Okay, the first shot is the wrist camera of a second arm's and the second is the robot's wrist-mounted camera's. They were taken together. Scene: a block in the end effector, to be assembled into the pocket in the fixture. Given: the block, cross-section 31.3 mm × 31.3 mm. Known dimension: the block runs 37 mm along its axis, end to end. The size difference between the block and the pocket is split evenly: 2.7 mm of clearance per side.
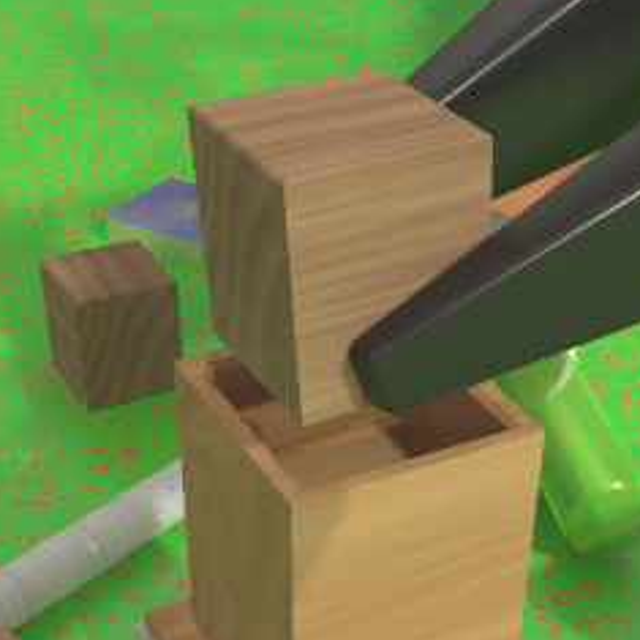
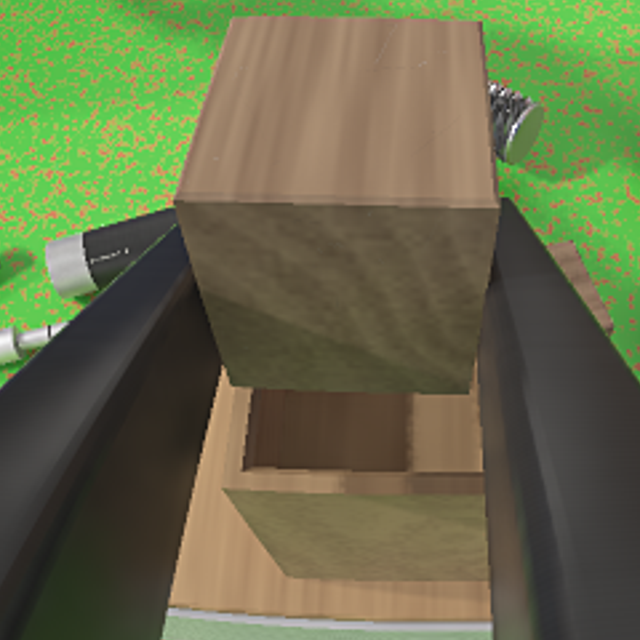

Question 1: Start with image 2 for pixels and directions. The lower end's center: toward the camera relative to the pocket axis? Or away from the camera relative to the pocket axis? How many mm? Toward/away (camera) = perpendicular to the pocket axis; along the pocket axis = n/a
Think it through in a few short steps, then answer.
Image 2: lower end at (355, 298), pocket at (383, 355)
Image 1: lower end at (348, 353), pocket at (355, 395)
Let g be the gap along the axis, d the offset away from image 2's camera, and s the offset to the right in image 2
s ≈ -3.2 mm
In image 2 it looks 8.5 mm out along the axis: 0.49 g + 0.87 d + 0.02 s = 8.5
In image 1 it looks 6.3 mm out along the axis: 0.84 g - 0.32 d + 0.43 s = 6.3
Solving: g = 10.6 mm, d = 3.9 mm
Answer: 3.9 mm away
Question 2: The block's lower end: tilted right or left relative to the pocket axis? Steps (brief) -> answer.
Lower end at (355, 298)
30 mm back along its center line: (347, 141)
If it were straight, that would be at (336, 150)
The difference has a component of 12.0 px right
At about 8.86 px/mm, that's 12.0 / 8.86 = 1.4 mm
Its upper end leans asin(1.4 / 30) = 3° that way, so its lower end points left
Answer: left
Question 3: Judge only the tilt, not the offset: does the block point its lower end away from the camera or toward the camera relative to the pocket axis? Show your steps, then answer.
If it were straight, the block would be seen about 34° from end-on
It's seen about 36° from end-on
Its upper end leans 36 - 34 = 2° away from the camera, so its lower end points toward the camera
Answer: toward
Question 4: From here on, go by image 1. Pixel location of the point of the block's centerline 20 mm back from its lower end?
(342, 233)
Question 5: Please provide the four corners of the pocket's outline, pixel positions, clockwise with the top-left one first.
(204, 366), (398, 319), (511, 424), (303, 485)
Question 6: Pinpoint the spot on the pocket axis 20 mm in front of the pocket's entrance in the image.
(357, 283)
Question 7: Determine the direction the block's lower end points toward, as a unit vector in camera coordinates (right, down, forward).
[0.00, 0.79, 0.61]
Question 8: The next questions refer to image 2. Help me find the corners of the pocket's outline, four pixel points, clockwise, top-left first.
(278, 256), (499, 257), (511, 468), (251, 464)
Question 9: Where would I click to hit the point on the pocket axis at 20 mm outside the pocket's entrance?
(376, 280)
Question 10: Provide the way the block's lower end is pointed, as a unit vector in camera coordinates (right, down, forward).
[-0.04, 0.67, 0.74]
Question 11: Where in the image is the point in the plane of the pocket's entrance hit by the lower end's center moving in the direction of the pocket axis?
(360, 335)
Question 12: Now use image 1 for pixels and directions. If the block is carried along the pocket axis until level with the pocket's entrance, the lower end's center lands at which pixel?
(347, 411)
